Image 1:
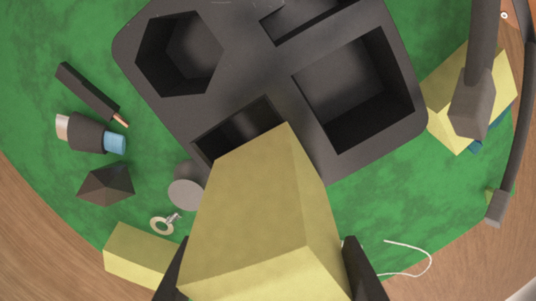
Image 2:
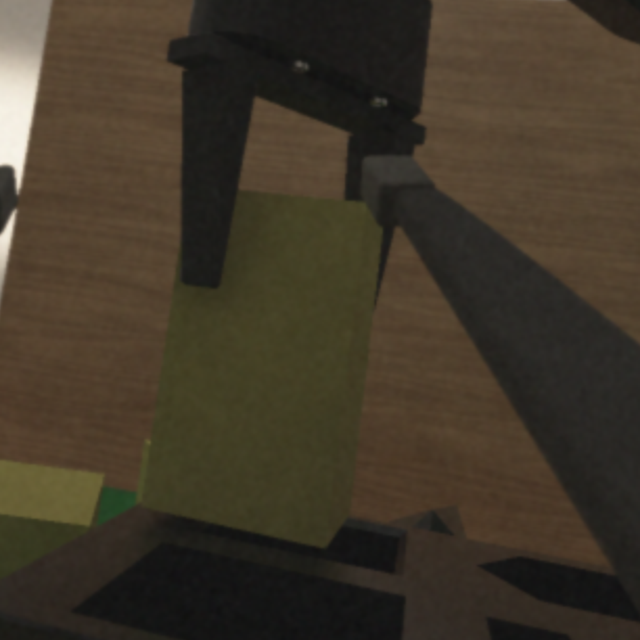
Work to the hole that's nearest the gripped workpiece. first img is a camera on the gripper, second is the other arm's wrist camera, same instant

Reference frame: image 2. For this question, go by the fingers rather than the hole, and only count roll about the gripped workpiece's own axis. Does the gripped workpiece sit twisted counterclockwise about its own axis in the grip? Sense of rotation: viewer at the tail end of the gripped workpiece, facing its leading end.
Yes
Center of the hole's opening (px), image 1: [252, 155]
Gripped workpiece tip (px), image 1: [270, 172]
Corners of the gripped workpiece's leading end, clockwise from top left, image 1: [214, 160], [286, 121], [323, 183], [257, 213]
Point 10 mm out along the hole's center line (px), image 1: [251, 164]
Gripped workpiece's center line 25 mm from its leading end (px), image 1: [271, 200]
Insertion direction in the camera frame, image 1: [0.00, -0.47, 0.88]
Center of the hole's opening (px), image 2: [304, 529]
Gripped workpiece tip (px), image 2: [252, 510]
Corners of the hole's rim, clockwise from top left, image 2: [194, 529], [236, 496], [400, 529], [394, 572]
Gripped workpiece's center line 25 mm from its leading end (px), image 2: [264, 412]
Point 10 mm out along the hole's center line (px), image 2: [309, 489]
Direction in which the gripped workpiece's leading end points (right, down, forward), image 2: [-0.14, 0.98, -0.14]
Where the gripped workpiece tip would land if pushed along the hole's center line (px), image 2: [250, 521]
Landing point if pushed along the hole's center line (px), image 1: [270, 170]
